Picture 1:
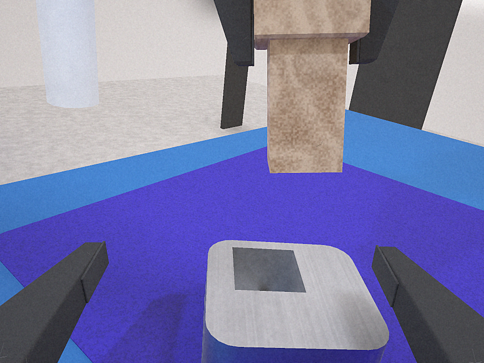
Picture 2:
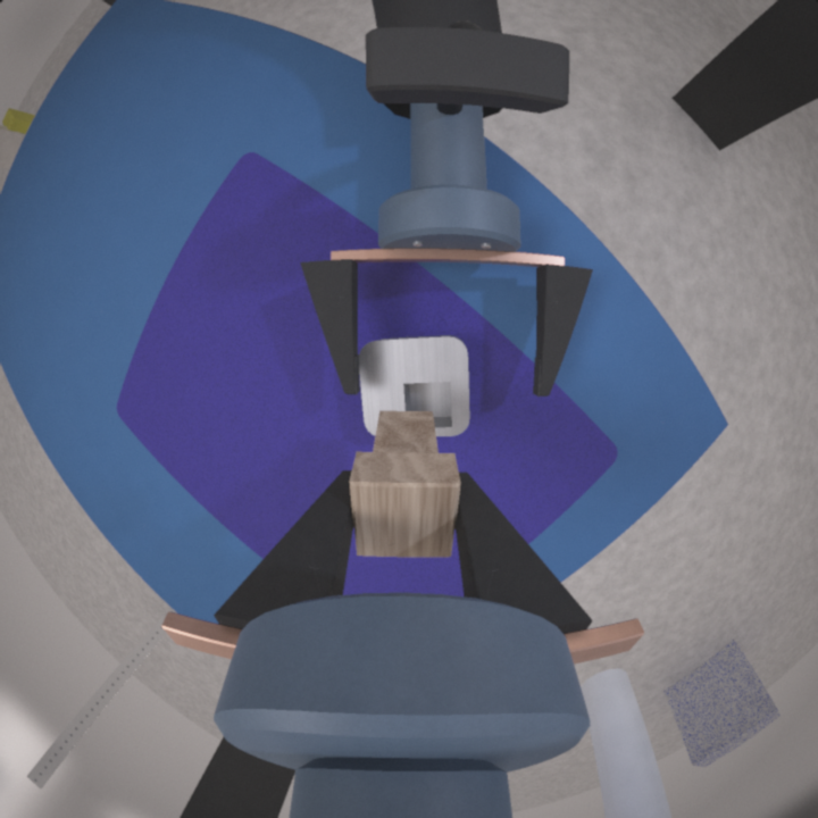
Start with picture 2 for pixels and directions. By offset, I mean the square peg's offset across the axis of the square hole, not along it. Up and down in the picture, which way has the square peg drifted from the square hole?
Down
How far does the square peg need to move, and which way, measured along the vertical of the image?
3.5 mm toward the top
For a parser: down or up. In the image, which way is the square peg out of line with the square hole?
down
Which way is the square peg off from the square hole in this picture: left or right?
left
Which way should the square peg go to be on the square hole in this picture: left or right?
right
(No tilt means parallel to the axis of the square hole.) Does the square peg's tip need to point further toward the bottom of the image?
Yes
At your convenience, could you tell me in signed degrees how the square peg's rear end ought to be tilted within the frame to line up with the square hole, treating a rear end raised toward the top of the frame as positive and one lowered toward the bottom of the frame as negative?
+11°
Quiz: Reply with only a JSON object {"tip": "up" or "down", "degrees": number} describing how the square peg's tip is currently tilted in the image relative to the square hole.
{"tip": "up", "degrees": 11}
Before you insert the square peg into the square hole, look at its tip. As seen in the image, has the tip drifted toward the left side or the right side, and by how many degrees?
The left side, 7 degrees
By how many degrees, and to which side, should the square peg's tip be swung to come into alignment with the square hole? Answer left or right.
7 degrees, right
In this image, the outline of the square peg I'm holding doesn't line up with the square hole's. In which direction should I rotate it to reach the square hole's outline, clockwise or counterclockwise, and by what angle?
Counterclockwise, 5°.
